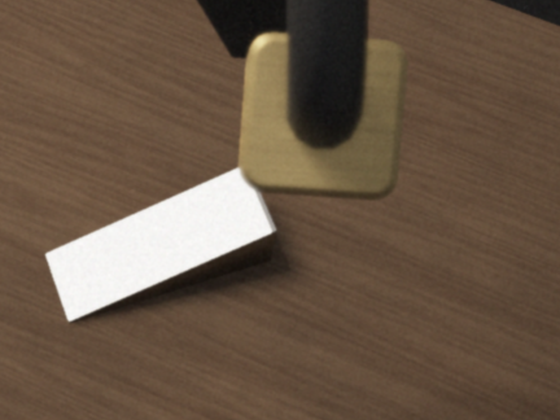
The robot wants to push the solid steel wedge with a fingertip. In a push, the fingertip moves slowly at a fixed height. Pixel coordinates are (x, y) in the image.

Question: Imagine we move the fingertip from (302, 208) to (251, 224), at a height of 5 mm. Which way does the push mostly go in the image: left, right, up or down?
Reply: left

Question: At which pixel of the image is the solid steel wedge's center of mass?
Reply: (185, 240)

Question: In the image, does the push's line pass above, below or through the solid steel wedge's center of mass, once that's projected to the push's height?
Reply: Through it

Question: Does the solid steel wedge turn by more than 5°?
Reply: No
